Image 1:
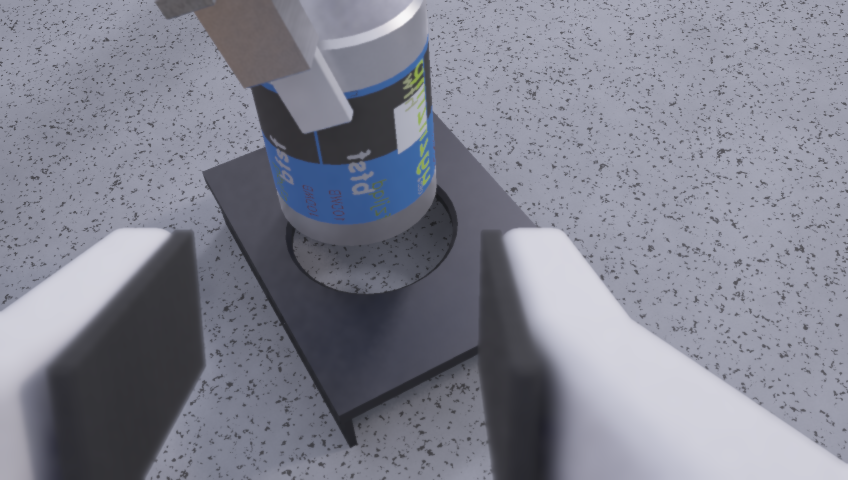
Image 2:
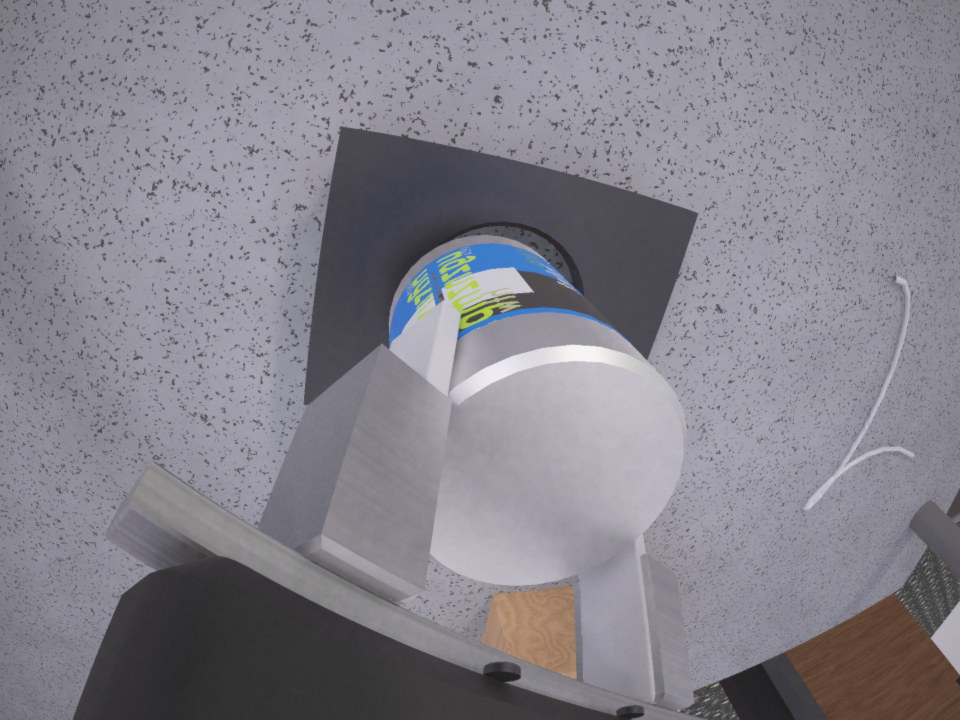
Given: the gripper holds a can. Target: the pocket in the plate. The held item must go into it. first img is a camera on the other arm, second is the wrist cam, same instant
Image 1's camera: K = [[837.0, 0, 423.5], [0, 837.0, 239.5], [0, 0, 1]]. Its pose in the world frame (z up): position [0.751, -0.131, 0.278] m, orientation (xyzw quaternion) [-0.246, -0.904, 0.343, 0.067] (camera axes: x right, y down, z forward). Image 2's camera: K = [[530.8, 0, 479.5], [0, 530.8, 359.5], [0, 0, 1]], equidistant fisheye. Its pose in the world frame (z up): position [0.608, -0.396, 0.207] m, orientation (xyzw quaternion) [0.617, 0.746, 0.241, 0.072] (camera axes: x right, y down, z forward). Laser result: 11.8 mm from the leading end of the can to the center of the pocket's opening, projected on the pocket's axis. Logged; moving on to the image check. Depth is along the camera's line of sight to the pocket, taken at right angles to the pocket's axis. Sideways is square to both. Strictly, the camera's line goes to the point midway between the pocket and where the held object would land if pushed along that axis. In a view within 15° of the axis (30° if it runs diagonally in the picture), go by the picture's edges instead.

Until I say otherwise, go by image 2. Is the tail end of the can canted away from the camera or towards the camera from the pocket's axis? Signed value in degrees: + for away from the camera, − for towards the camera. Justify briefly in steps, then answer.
If it were straight, the can would be seen about 25° from end-on
It's seen about 24° from end-on
Its tail end leans 25 - 24 = 1° towards the camera, so its leading end points away from the camera
=> -1

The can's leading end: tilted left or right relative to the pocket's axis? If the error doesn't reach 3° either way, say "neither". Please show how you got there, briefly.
Leading end at (479, 321)
50 mm back along its center line: (511, 393)
If it were straight, that would be at (515, 395)
The difference has a component of 2.8 px left
At about 3.84 px/mm, that's 2.8 / 3.84 = 0.7 mm
Its tail end leans asin(0.7 / 50) = 1° that way, so its leading end points right
=> neither

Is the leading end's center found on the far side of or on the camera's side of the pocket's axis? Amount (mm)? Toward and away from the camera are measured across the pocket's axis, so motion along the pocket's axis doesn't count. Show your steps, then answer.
Image 2: leading end at (479, 321), pocket at (497, 313)
Image 1: leading end at (358, 190), pocket at (371, 225)
Let g be the gap along the axis, d the offset away from image 2's camera, and s the offset to the right in image 2
s ≈ -7.0 mm
In image 2 it looks -0.6 mm out along the axis: 0.43 g + 0.9 d + 0.04 s = -0.6
In image 1 it looks 14.3 mm out along the axis: 0.67 g - 0.65 d - 0.36 s = 14.3
Solving: g = 11.8 mm, d = -6.0 mm
=> camera's side, 6.0 mm
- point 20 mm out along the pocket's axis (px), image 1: (366, 190)
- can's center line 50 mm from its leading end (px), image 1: (342, 88)
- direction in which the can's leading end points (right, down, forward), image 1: [0.05, 0.67, 0.74]
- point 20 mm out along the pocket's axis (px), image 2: (510, 335)
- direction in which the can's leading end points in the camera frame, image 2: [-0.17, -0.44, 0.88]
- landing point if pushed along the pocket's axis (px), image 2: (473, 309)
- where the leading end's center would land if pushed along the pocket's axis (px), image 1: (361, 211)

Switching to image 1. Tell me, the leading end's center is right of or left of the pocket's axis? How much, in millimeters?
left, 3.1 mm
